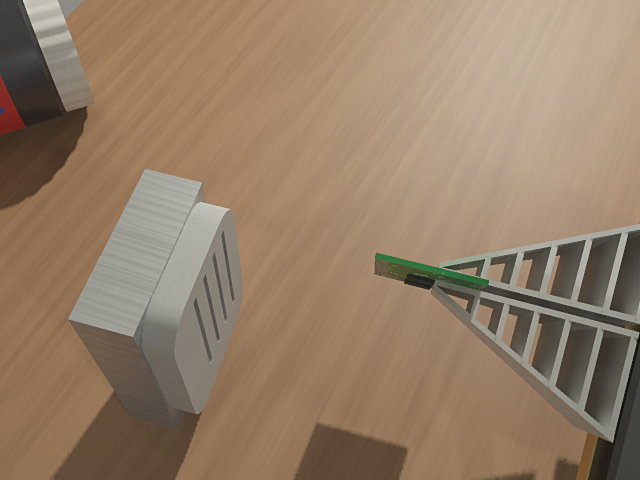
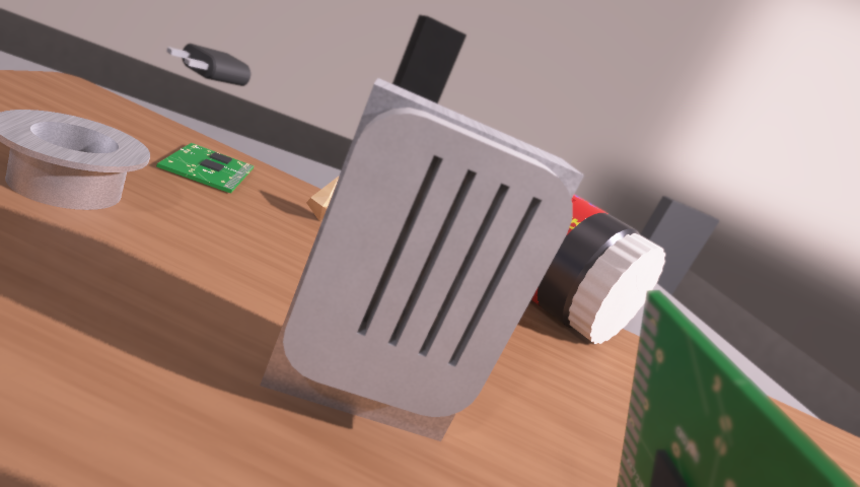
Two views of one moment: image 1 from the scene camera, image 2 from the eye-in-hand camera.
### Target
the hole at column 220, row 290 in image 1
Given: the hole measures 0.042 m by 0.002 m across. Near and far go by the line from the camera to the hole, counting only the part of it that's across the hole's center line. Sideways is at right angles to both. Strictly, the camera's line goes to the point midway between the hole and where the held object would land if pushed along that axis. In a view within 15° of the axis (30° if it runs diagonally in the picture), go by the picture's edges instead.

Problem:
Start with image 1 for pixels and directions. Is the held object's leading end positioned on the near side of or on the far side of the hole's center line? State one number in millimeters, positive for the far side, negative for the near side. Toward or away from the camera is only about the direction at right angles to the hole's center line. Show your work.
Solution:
Image 1: leading end at (375,264), hole at (220,290)
Image 2: leading end at (630,426), hole at (461,275)
Let g be the gap along the axis, d the offset away from image 1's camera, and s the offset downward in image 1
s ≈ -18.7 mm
In image 1 it looks 42.1 mm out along the axis: 0.97 g + 0.23 d + 0.01 s = 42.1
In image 2 it looks 25.5 mm out along the axis: 0.43 g + 0.89 d - 0.14 s = 25.5
Solving: g = 42.4 mm, d = 5.2 mm
Answer: +5.2

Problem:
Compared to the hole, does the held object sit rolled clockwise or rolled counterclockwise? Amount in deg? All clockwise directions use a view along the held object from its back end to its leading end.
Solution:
Counterclockwise, 24 deg
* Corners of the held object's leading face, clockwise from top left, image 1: (376,252), (375,269), (374,274), (374,258)
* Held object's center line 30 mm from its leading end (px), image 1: (474,289)
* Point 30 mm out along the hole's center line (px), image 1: (318,315)
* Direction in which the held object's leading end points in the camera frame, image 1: [-0.97, -0.24, 0.11]
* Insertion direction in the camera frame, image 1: [-0.97, -0.24, 0.11]
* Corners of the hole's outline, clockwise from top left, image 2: (501,182), (510,186), (426,357), (417,354)
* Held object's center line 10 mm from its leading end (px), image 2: (664,484)
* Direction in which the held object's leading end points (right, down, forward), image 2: [-0.05, -0.36, 0.93]
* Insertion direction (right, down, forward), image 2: [-0.05, -0.36, 0.93]
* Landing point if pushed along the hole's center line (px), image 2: (550,289)
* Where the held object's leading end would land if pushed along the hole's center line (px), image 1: (240,231)
